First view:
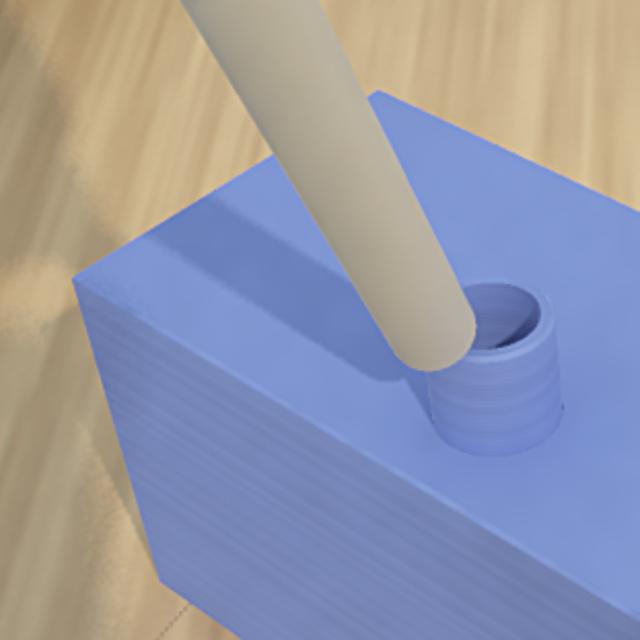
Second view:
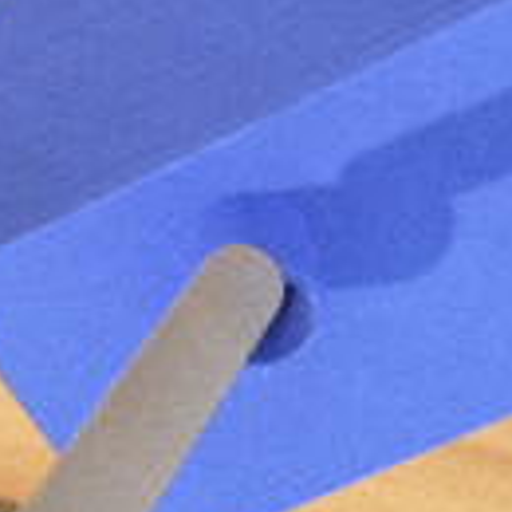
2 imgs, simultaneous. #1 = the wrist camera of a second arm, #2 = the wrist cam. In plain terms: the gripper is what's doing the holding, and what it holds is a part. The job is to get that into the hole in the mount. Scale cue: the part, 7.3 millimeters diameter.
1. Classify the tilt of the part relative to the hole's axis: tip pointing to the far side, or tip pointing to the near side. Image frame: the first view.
far side
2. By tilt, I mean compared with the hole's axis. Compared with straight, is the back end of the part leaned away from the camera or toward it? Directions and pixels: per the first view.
Toward the camera
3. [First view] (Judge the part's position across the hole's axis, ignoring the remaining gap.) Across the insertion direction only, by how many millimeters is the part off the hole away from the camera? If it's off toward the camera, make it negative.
-3 mm
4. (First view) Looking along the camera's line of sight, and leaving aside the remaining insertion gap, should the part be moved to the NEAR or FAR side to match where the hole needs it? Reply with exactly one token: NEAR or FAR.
FAR
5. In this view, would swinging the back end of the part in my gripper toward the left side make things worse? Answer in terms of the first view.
Yes
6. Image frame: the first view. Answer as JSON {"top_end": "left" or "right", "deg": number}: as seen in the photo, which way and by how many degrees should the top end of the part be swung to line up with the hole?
{"top_end": "right", "deg": 10}
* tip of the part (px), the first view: (432,330)
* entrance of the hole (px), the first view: (487,315)
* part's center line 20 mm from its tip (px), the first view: (368,213)
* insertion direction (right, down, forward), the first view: [0.05, 0.69, 0.72]
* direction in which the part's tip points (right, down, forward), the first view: [0.18, 0.30, 0.94]
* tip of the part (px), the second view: (239,286)
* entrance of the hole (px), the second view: (260,322)
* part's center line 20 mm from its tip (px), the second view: (177,377)
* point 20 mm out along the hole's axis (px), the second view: (294,479)
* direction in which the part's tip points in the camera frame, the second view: [0.36, -0.41, 0.84]
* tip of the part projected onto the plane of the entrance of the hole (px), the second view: (237,273)
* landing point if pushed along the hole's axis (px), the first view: (434,347)
